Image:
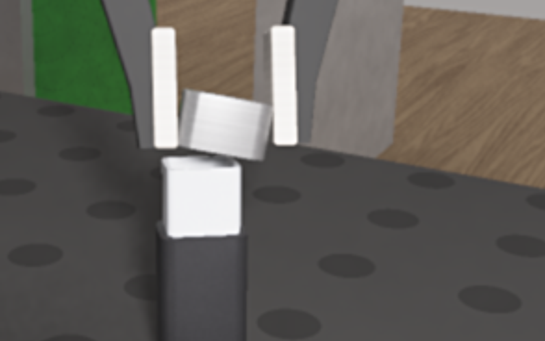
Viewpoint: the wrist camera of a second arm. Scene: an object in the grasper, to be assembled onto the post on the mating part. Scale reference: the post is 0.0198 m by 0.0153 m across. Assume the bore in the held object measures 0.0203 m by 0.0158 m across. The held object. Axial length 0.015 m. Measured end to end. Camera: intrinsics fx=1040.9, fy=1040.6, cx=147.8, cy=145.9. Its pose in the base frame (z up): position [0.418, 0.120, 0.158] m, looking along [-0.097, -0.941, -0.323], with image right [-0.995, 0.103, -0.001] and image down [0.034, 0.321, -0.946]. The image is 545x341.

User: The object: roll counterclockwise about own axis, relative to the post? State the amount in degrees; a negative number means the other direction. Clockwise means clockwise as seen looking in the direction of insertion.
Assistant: -5
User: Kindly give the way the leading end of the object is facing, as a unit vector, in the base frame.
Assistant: [0.20, 0.22, -0.95]
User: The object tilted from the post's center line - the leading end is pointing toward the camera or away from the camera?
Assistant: Toward
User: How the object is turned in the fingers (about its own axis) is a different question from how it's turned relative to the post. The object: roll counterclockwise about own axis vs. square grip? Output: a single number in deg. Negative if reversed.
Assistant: -2
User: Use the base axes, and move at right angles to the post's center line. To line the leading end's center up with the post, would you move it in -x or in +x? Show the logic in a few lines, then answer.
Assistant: Move right ≈ -4.6 mm, along [-0.99, 0.16, 0.02]
Move away from the camera ≈ 3.1 mm, along [-0.16, -0.98, -0.11]
x: -4.6 × -0.99 + 3.1 × -0.16 = 4.1 mm
Answer: +x
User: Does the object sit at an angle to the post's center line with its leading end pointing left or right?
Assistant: Left
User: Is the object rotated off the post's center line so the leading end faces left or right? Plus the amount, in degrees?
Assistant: Left, 11°
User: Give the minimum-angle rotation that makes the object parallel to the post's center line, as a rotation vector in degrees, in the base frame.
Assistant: [-6, 12, 1]
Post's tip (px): [200, 162]
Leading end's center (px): [217, 150]
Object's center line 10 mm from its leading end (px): [224, 114]
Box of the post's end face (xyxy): [161, 155, 241, 170]
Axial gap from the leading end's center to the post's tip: 4.1 mm
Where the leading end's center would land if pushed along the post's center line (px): [217, 165]
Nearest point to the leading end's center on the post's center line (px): [200, 148]
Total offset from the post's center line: 5.6 mm
